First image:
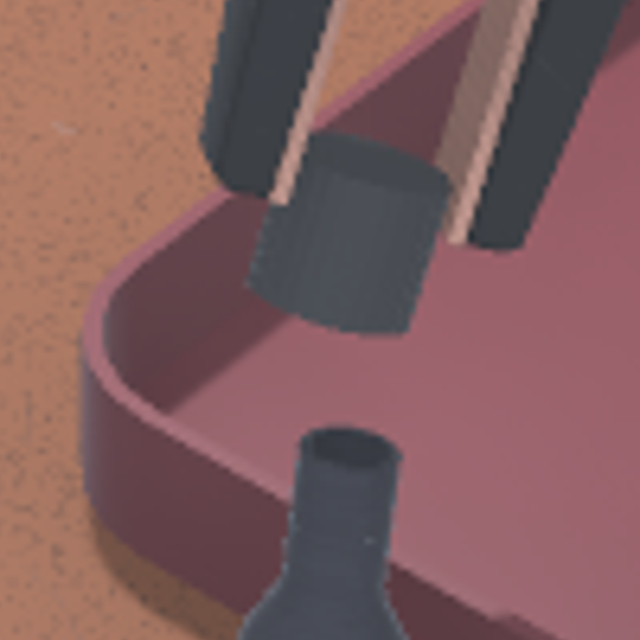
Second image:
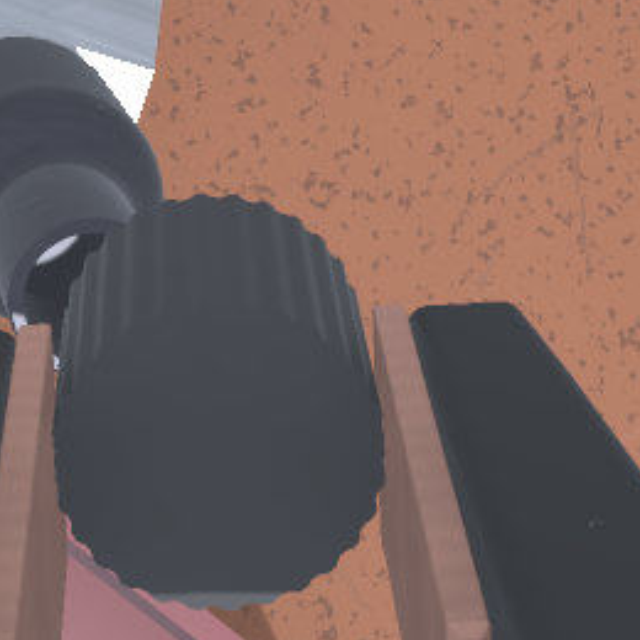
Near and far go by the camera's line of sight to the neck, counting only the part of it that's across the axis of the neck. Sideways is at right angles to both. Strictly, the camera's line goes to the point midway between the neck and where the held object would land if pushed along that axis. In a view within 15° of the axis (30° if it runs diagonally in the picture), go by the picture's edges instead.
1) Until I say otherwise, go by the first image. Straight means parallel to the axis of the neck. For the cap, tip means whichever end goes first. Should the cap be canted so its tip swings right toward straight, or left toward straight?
Right

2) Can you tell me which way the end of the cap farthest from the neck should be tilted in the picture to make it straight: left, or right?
Left

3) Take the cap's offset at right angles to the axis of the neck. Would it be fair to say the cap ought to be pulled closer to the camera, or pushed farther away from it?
pushed

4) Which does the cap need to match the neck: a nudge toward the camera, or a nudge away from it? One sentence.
It needs a nudge away from the camera.

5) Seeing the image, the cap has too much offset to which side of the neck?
The left

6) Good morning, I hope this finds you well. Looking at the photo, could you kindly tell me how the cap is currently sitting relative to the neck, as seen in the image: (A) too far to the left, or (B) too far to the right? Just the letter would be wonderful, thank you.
A

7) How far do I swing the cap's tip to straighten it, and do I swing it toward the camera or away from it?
7°, away from the camera

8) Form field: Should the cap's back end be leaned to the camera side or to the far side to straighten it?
The back end should be leaned 7° to the camera side.
